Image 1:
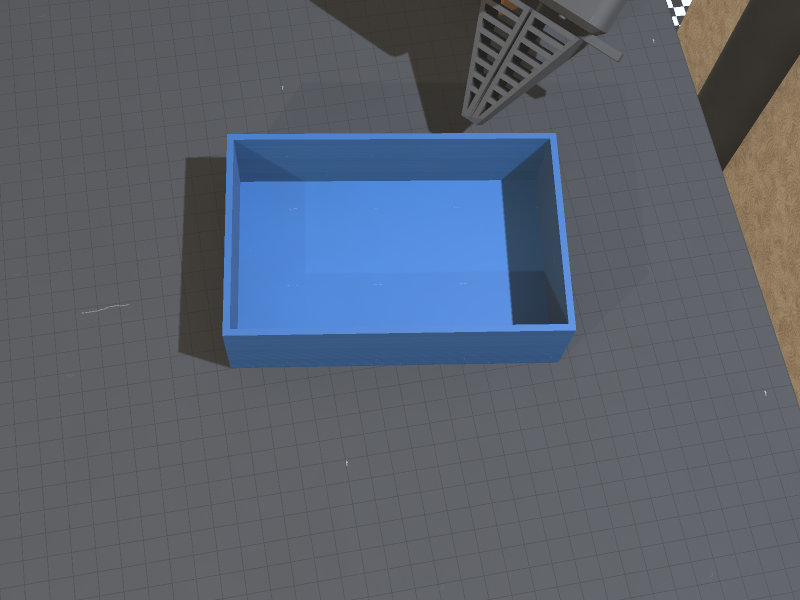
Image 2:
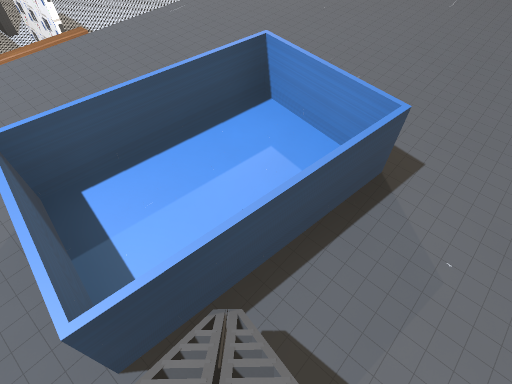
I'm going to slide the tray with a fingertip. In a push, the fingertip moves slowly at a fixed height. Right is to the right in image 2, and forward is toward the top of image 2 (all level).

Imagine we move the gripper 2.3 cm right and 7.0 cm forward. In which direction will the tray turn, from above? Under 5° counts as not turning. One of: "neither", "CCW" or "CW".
CCW

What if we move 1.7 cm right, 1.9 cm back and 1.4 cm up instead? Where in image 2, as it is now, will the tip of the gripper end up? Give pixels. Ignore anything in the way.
(273, 372)

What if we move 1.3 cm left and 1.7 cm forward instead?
(200, 287)

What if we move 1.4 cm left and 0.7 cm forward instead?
(196, 308)

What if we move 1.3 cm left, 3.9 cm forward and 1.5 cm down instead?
(210, 257)

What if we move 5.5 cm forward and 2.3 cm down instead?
(236, 238)

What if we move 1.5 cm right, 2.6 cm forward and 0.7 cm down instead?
(263, 273)

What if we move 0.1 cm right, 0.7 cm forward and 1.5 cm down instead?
(233, 320)
